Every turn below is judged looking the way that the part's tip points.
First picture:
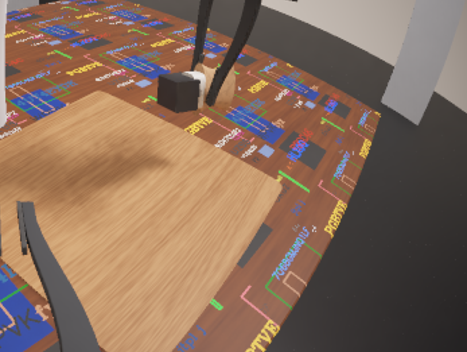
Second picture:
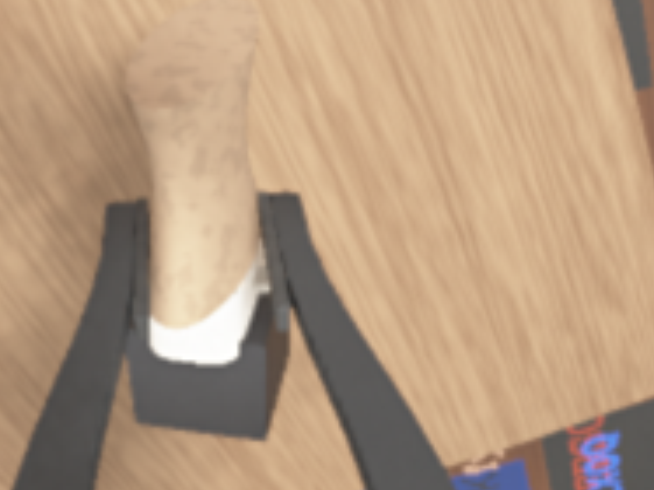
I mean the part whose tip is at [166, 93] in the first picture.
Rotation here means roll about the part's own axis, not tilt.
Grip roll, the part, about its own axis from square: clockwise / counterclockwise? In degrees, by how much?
clockwise, 16.6 degrees

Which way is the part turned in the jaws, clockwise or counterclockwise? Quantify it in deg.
clockwise, 16.6 degrees
